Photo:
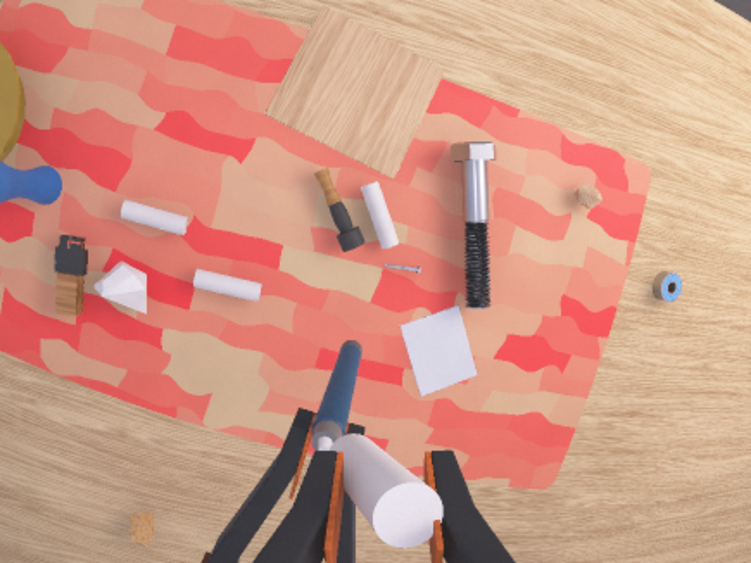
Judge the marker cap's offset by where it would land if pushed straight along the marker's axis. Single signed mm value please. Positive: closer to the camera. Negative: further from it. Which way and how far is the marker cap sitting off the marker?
2
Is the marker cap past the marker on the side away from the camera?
No
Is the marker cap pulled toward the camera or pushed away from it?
pulled
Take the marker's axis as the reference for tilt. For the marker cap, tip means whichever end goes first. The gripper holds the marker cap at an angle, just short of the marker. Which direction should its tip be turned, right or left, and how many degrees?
Right, 13 degrees
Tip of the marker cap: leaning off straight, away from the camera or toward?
Away
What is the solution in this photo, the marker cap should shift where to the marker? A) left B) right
A
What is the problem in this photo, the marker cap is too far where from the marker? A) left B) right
B
